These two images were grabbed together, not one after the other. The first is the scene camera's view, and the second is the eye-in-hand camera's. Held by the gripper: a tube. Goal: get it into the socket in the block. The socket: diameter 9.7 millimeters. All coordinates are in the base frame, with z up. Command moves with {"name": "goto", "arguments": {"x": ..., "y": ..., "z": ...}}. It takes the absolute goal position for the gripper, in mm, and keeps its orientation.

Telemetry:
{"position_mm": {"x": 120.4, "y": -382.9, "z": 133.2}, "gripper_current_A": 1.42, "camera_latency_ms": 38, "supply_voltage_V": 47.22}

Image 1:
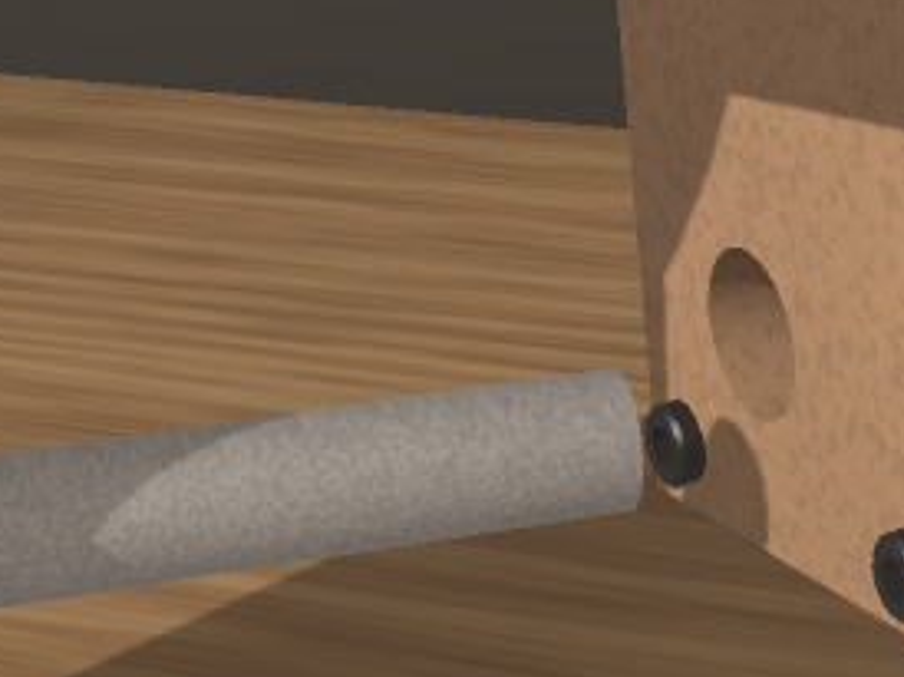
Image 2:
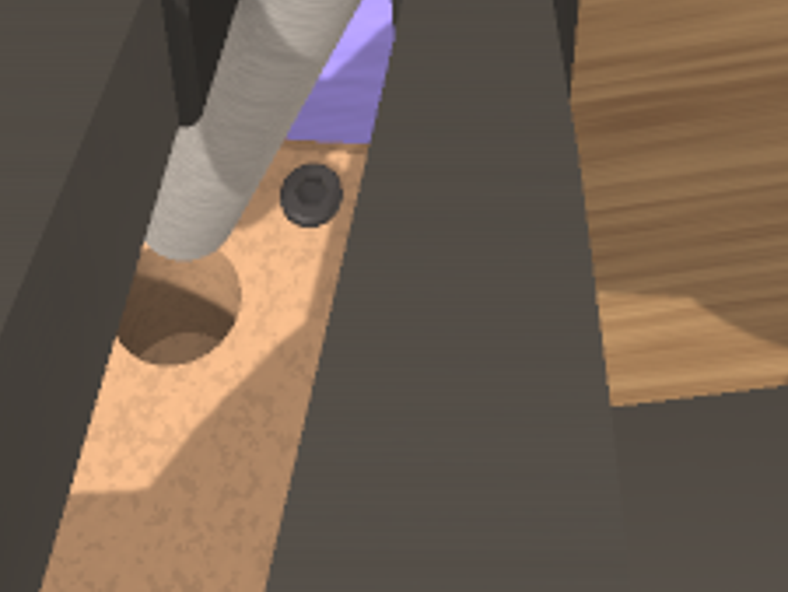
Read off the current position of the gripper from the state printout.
{"x": 120.4, "y": -382.9, "z": 133.2}
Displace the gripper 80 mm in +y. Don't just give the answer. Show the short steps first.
Now at {"x": 120.4, "y": -382.9, "z": 133.2}
Move by {"x": 0.0, "y": 80.0, "z": 0.0}
x: 120.4 + 0.0 = 120.4
y: -382.9 + 80.0 = -302.9
z: 133.2 + 0.0 = 133.2
So: {"name": "goto", "arguments": {"x": 120.4, "y": -302.9, "z": 133.2}}
